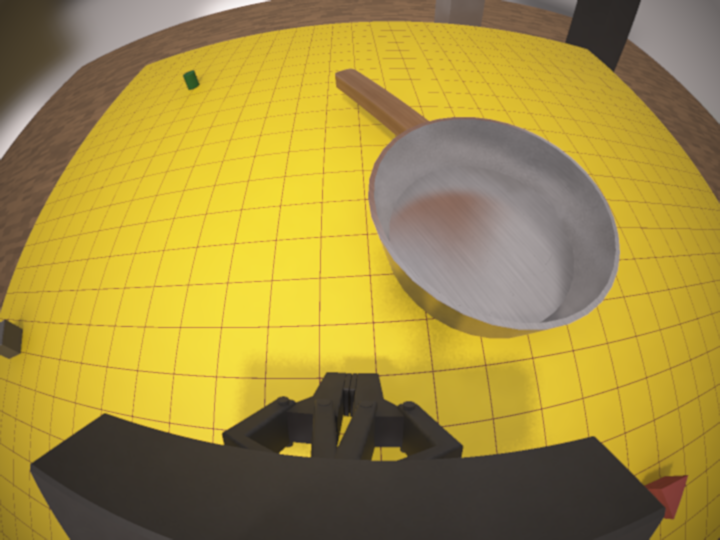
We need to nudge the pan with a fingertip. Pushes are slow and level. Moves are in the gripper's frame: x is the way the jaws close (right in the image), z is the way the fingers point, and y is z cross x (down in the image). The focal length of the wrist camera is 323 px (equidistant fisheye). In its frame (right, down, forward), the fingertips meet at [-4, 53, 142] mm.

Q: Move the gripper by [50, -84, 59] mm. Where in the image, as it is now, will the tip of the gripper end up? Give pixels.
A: [441, 211]

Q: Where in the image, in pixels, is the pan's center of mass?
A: [485, 218]

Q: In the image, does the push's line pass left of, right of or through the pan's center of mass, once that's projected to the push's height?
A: Left of it

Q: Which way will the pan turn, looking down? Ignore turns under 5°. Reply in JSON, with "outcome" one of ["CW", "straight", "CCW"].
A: {"outcome": "CW"}

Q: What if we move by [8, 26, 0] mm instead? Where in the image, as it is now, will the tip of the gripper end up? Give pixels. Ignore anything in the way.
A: [368, 433]

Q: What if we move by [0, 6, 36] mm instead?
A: [356, 367]

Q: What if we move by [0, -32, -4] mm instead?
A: [351, 321]

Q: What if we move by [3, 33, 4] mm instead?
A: [360, 437]
